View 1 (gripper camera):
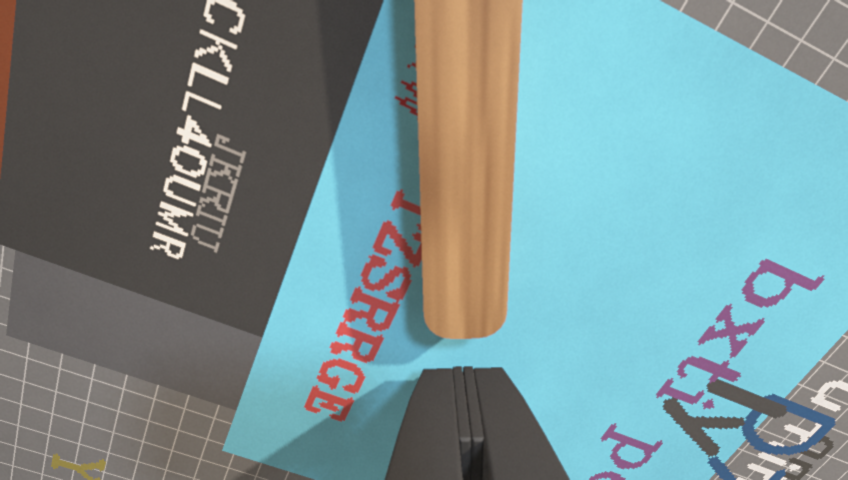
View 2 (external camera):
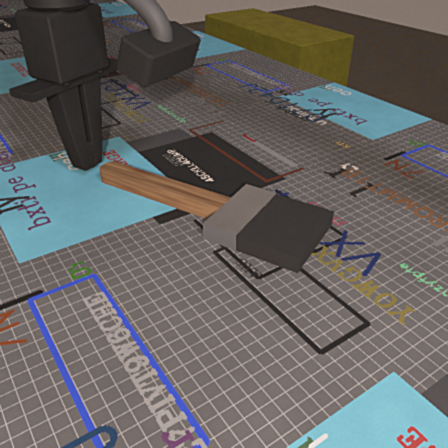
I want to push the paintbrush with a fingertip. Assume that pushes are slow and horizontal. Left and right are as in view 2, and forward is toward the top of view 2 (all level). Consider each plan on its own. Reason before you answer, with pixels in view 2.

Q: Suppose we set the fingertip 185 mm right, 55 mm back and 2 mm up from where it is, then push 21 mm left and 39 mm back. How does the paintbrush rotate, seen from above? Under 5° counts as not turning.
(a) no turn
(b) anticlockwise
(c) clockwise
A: Center of mass: (227, 210)
Path: (313, 197) to (292, 227)
Looking along the push, its line passes 50 mm left of the center of mass.
Pushing on the left turns it clockwise.
Answer: c

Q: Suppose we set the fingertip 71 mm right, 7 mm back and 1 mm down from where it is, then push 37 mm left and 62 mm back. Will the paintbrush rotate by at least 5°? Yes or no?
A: Center of mass: (227, 210)
Path: (169, 170) to (111, 210)
Looking along the push, its line passes 75 mm right of the center of mass.
Pushing on the right turns it counterclockwise.
Answer: Yes
